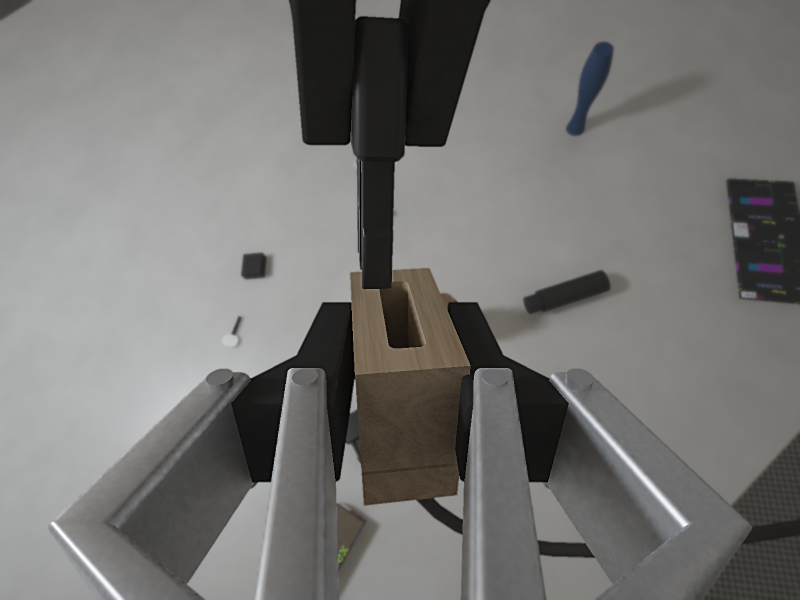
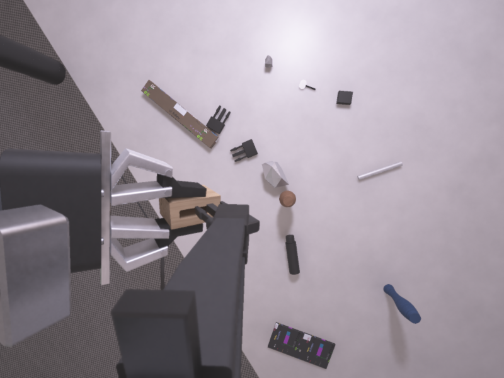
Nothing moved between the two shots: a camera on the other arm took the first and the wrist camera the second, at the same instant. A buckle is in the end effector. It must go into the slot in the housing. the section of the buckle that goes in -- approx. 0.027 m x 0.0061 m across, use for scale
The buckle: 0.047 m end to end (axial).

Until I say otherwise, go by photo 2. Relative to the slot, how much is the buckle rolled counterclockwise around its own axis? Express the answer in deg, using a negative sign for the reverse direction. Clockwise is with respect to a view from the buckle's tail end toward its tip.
0

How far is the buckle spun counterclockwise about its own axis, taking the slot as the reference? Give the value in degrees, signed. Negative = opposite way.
0

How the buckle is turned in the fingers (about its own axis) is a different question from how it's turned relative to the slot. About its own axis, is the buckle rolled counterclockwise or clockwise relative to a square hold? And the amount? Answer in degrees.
clockwise, 3 degrees

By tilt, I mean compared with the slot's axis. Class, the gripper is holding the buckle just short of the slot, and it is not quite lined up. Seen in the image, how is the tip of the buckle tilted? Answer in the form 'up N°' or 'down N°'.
up 3°

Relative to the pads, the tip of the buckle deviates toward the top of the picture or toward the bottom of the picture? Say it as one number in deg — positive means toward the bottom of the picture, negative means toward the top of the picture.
0

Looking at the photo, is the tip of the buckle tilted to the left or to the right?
To the left.

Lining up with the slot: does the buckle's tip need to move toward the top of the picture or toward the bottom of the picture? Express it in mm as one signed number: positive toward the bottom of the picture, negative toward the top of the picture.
5.1

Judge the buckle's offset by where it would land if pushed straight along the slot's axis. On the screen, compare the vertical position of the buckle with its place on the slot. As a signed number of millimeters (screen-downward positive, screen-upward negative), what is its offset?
-5.1 mm
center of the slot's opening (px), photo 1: [399, 310]
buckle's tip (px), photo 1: [372, 267]
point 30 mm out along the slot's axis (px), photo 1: [399, 177]
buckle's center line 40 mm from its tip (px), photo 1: [374, 71]
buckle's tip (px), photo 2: [209, 207]
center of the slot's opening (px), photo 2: [197, 211]
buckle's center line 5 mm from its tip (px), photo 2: [212, 209]
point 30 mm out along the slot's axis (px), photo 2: [211, 225]
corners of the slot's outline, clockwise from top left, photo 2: [179, 210], [213, 204], [213, 213], [179, 219]
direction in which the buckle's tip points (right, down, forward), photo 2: [-0.58, -0.28, 0.76]
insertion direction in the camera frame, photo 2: [-0.53, -0.25, 0.81]
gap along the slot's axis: 7.7 mm
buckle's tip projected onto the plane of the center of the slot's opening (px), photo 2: [205, 204]
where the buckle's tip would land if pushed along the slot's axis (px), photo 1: [373, 295]
